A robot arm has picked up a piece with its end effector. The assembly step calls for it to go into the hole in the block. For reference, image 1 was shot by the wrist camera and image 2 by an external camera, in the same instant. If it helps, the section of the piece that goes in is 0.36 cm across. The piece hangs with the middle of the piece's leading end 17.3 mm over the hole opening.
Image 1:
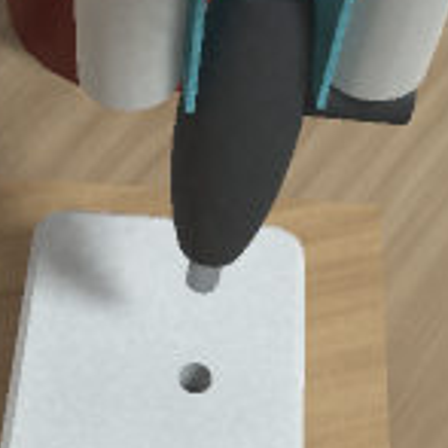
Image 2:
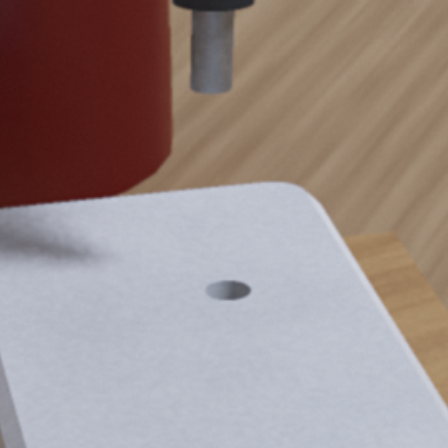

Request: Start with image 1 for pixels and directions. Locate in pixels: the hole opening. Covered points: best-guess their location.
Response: (195, 378)
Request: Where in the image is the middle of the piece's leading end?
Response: (201, 280)
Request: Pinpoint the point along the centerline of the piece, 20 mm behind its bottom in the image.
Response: (228, 161)
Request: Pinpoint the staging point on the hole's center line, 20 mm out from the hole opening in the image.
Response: (208, 300)
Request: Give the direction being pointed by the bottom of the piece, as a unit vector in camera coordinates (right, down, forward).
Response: [0.02, 0.60, 0.80]
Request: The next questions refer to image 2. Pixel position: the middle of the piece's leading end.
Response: (211, 88)
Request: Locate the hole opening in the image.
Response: (228, 290)
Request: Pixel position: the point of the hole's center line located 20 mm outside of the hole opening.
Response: (228, 73)
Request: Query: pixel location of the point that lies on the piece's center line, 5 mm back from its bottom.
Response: (212, 30)
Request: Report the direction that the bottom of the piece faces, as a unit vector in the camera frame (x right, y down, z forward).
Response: [0.02, 0.91, 0.42]
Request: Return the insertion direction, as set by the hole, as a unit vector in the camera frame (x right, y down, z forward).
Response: [0.06, 0.86, 0.51]
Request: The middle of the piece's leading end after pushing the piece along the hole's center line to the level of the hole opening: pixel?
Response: (211, 272)
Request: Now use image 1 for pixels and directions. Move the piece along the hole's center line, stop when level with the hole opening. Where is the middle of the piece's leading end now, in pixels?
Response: (191, 348)
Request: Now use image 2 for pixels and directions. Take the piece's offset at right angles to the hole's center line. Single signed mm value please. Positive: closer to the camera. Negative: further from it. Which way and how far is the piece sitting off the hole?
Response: -3.6
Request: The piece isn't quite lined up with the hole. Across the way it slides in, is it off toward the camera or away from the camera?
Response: away
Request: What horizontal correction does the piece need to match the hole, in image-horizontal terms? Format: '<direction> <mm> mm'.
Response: right 1.5 mm
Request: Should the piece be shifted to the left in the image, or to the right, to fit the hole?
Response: It should be shifted to the right.
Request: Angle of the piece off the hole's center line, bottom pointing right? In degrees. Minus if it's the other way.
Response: -1.5
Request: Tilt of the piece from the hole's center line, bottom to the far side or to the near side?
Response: Near side
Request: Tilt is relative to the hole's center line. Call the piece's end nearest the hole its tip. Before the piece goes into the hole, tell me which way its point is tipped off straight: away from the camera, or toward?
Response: Toward
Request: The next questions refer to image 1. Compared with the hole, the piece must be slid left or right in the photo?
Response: Right
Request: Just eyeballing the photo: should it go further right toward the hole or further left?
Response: It should go further right.
